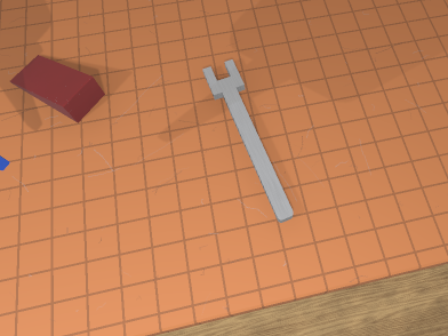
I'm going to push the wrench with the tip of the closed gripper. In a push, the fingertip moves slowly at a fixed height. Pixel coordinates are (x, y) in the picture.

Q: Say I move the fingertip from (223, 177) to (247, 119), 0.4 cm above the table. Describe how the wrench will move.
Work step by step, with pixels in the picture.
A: In the picture, it goes mostly up.
The center of mass is at (246, 129).
The push's line passes through the center of mass.
Pushing up, through the center of mass, slides it with almost no turn.
Answer: It slides along with almost no turn.
